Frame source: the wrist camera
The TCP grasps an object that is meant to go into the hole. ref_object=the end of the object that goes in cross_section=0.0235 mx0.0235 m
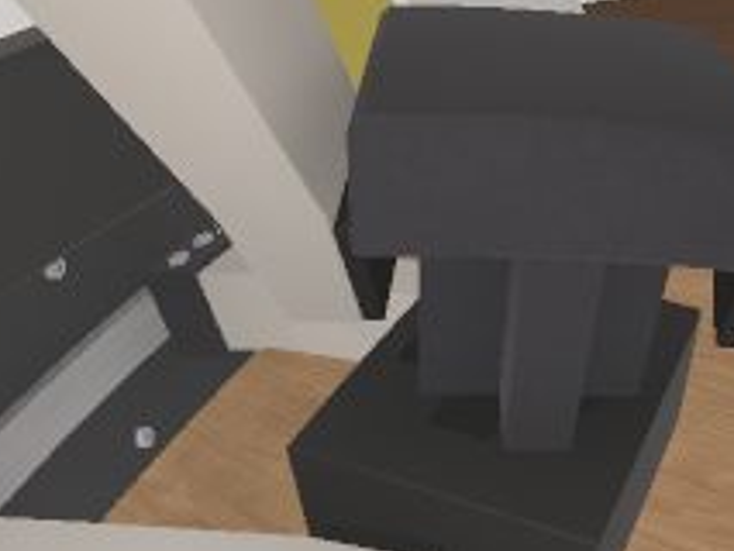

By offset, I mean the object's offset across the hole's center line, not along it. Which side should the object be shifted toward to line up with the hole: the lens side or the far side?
the far side
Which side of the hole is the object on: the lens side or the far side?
the lens side
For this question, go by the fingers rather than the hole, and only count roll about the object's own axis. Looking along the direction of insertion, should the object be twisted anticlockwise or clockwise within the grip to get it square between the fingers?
clockwise
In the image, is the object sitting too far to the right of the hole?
Yes
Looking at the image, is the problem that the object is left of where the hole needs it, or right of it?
It's right of it.
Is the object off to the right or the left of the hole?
It's off to the right.
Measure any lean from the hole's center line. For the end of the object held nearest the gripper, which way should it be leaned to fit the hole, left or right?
left
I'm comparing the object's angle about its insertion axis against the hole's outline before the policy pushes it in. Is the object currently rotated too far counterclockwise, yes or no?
Yes.
